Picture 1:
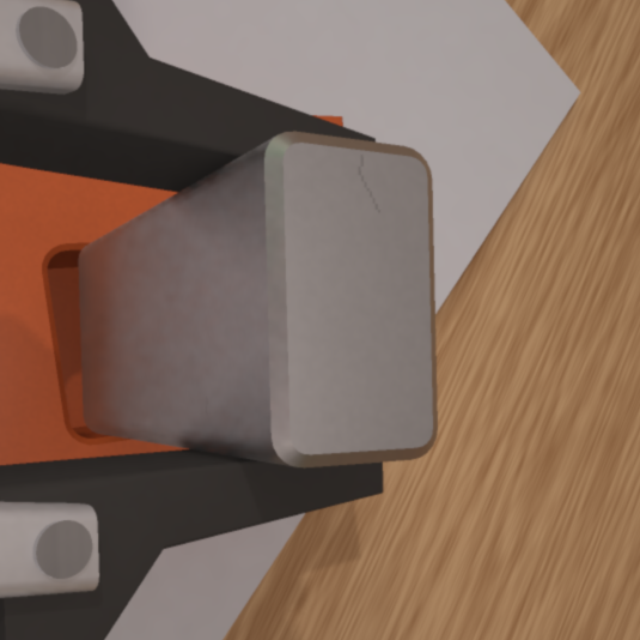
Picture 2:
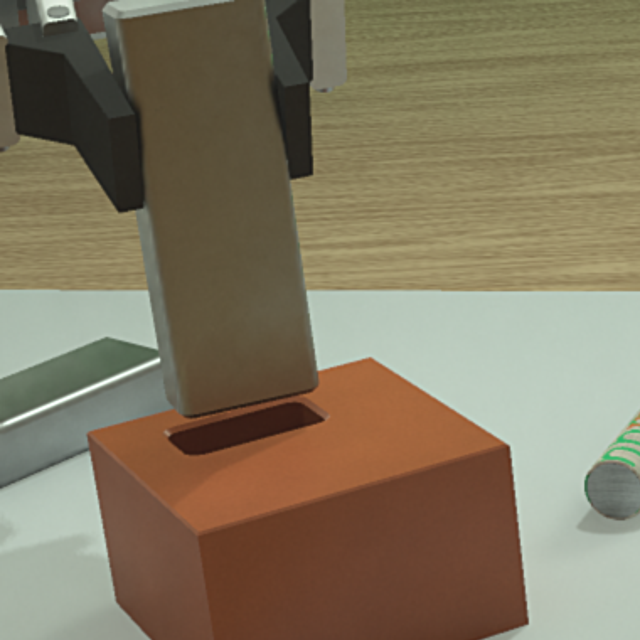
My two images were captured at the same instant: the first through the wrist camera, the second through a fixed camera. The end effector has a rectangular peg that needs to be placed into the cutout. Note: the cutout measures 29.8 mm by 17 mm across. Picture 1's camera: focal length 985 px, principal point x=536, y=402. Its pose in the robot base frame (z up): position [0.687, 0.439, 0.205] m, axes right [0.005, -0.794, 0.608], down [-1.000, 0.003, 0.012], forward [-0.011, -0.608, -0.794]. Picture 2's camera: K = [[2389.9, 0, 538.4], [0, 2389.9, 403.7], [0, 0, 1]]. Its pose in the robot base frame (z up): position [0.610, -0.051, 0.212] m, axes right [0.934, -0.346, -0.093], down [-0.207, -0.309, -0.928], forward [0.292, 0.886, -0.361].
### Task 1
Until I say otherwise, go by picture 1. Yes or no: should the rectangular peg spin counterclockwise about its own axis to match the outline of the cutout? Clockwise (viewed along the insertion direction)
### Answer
yes
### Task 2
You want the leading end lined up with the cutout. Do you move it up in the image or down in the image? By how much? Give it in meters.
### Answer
0.000 m
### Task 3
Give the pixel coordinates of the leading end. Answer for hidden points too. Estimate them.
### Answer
x=135, y=339
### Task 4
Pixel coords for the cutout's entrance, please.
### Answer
x=117, y=341
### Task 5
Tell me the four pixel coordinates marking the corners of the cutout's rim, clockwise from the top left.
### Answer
x=45, y=250, x=158, y=245, x=183, y=425, x=74, y=442
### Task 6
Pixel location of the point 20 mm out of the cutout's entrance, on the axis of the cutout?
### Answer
x=154, y=336
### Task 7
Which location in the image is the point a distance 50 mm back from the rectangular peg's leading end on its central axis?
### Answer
x=244, y=320
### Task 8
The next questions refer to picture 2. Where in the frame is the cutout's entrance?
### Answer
x=245, y=424
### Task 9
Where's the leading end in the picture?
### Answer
x=243, y=396
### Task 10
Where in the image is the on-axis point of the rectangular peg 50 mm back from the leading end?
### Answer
x=206, y=154
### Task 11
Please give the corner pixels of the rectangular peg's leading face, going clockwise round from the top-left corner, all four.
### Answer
x=171, y=401, x=297, y=373, x=316, y=391, x=187, y=420
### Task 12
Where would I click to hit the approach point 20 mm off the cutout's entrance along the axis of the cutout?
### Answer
x=232, y=332
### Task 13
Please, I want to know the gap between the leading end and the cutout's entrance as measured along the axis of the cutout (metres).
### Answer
0.007 m
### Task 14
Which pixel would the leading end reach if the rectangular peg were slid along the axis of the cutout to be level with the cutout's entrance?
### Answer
x=248, y=426
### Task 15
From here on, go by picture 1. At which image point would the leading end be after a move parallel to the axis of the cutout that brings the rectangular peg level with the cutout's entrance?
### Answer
x=124, y=340
